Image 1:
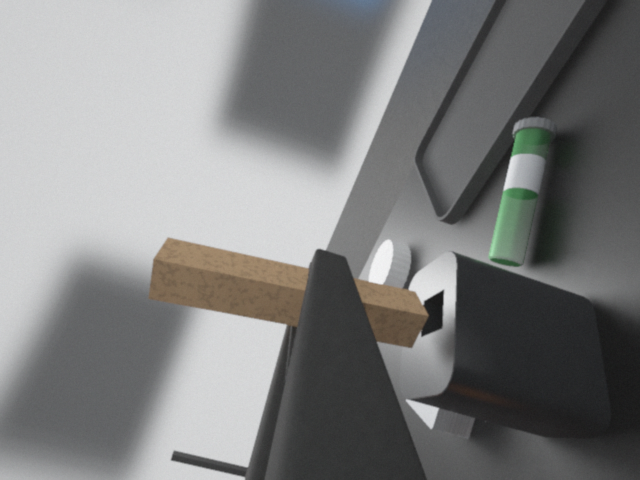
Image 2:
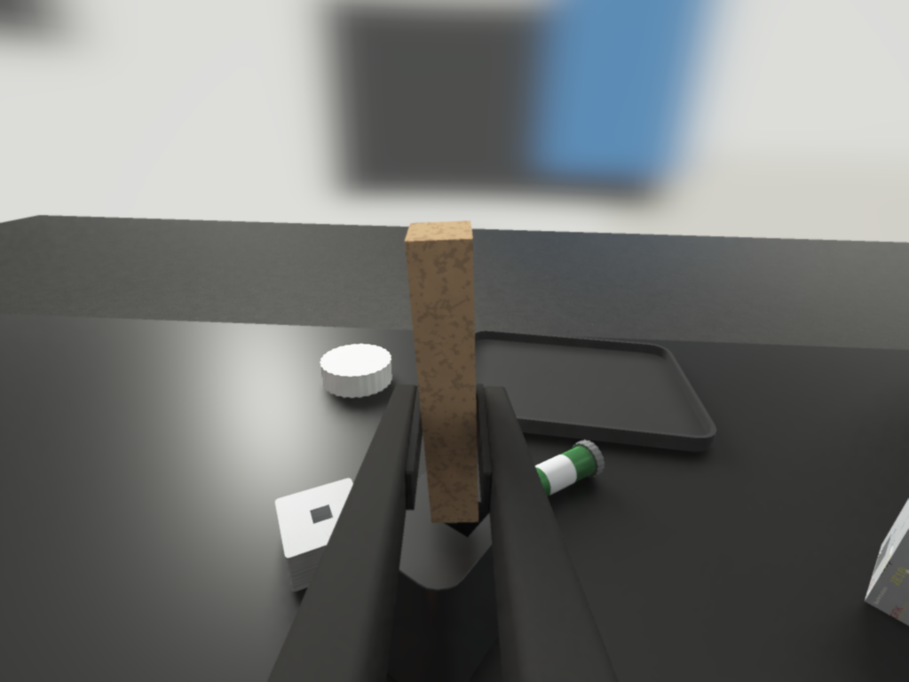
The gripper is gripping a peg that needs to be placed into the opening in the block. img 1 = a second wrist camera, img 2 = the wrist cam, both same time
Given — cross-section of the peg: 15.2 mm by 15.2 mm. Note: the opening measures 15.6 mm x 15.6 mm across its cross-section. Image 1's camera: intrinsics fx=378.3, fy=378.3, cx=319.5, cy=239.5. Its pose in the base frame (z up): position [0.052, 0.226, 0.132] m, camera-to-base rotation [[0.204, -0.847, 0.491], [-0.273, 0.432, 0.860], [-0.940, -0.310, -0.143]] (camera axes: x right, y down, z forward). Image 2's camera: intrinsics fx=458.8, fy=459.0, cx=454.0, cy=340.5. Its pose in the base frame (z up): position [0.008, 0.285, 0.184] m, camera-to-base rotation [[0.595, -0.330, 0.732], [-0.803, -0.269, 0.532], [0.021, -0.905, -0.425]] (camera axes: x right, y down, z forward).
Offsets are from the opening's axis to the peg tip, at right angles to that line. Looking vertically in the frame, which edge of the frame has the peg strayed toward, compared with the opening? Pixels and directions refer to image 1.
The bottom edge
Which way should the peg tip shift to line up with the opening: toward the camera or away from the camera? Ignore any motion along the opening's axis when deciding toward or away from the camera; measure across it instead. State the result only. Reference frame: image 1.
Away
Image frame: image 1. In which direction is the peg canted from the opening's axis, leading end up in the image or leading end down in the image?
Up
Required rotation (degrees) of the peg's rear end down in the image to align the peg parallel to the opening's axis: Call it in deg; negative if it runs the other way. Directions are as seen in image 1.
-5
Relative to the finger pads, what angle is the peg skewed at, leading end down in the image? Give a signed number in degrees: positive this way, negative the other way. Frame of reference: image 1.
-3
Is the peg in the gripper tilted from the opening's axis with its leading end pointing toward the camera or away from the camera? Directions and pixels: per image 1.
Away
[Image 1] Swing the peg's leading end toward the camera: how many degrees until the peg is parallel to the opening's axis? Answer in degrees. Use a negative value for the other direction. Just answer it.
2
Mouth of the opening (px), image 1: (432, 313)
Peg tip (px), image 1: (413, 319)
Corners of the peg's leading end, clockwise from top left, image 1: (415, 291), (428, 316), (411, 348), (401, 322)
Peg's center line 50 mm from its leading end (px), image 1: (284, 292)
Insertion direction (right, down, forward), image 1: [0.94, 0.31, 0.14]
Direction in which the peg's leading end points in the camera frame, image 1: [0.96, 0.22, 0.19]
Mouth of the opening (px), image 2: (462, 512)
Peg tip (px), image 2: (454, 503)
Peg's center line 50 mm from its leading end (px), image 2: (448, 380)
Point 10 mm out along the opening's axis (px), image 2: (462, 490)
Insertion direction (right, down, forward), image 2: [-0.02, 0.90, 0.43]
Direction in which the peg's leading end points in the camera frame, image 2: [0.04, 0.87, 0.49]
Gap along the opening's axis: 7.4 mm
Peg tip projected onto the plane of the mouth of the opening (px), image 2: (454, 519)
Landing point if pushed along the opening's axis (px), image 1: (431, 324)
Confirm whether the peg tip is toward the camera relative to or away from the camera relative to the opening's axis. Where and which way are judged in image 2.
Toward
